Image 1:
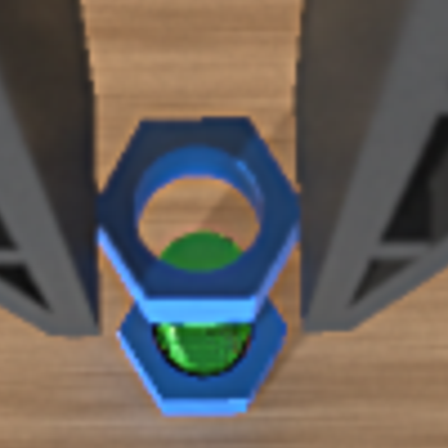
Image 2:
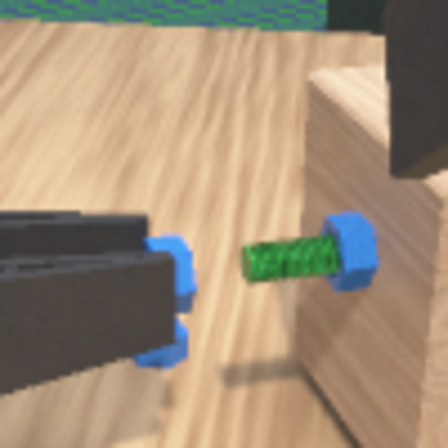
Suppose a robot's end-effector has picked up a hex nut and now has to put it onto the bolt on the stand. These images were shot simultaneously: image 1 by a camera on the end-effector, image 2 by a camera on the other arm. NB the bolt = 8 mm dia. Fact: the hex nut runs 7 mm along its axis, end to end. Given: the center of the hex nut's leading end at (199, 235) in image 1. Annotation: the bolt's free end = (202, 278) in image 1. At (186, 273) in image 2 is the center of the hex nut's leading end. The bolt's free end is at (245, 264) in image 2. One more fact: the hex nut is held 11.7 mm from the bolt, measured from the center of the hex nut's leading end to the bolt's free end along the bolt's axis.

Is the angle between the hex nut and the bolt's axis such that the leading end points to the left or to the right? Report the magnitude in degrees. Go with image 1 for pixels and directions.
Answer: 0°
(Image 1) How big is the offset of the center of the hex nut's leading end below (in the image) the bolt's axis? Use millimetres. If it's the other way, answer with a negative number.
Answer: 0
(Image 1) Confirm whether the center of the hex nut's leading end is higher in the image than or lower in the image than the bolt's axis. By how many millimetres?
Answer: 0 mm
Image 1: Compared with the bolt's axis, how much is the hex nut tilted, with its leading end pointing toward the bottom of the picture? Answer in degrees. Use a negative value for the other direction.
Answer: 0
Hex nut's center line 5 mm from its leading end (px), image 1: (198, 215)
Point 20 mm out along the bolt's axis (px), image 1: (202, 203)
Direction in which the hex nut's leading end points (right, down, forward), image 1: [-0.07, 0.08, 0.99]
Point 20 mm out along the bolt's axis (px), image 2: (142, 277)
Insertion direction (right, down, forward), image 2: [0.96, -0.14, 0.23]
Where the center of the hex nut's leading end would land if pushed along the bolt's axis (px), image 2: (245, 266)
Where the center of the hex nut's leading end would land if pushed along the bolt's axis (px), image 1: (199, 276)
